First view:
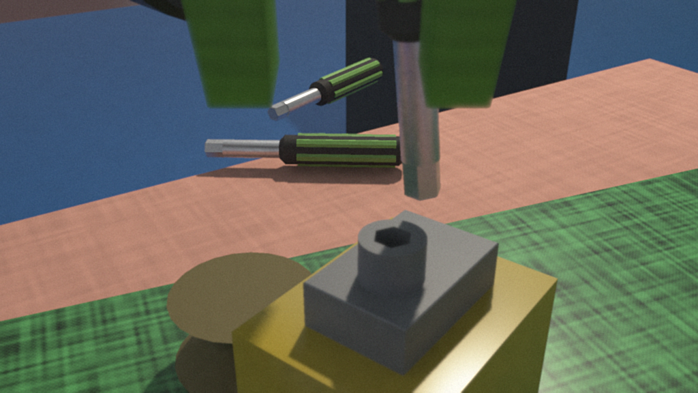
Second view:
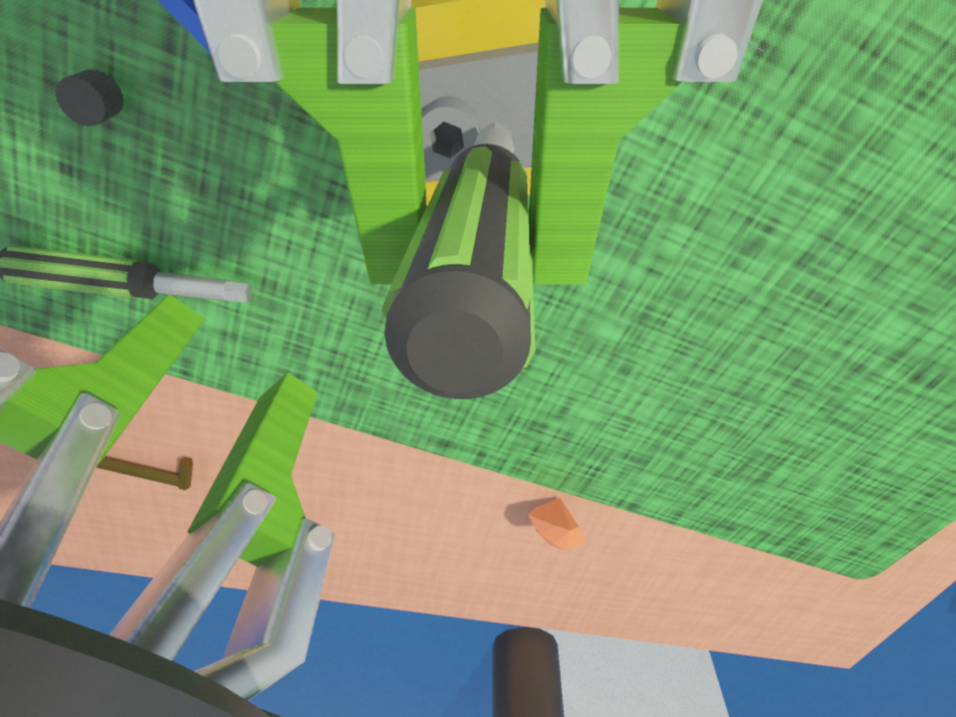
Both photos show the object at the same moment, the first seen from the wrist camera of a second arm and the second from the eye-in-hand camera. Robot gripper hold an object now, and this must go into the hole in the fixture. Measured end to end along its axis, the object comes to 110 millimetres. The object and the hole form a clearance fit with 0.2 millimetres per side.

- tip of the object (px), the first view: (422, 193)
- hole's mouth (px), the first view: (392, 237)
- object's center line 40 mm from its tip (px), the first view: (414, 41)
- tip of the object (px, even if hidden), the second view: (495, 140)
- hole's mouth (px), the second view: (447, 140)
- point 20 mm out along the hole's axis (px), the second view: (442, 163)
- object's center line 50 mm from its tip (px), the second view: (485, 194)
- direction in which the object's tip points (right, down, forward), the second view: [0.06, -0.52, 0.85]
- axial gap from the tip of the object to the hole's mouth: 6.7 mm
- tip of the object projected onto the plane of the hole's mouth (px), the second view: (495, 133)
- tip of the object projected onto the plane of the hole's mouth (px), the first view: (421, 215)
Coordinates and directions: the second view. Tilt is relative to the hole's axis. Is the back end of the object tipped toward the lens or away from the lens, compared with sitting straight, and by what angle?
Toward the lens, 5°
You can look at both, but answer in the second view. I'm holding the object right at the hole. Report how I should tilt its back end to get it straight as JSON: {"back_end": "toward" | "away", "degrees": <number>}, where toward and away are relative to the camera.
{"back_end": "away", "degrees": 5}
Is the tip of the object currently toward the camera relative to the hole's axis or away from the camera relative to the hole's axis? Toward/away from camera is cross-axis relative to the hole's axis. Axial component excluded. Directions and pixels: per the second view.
toward
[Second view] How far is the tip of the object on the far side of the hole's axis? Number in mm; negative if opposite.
-3.1
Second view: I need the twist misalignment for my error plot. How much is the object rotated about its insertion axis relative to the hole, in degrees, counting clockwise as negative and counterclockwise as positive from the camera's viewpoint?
-8°
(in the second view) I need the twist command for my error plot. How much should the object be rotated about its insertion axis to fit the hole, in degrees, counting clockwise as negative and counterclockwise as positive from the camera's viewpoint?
8°
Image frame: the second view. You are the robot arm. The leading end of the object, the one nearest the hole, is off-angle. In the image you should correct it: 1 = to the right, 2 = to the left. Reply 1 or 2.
2
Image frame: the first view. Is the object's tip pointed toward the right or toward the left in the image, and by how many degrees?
Toward the right, 6°
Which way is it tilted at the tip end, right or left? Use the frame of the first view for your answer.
right
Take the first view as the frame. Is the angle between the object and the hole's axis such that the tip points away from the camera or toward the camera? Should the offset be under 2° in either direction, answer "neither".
neither
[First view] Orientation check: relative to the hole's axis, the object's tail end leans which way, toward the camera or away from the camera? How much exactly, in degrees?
away, 1°
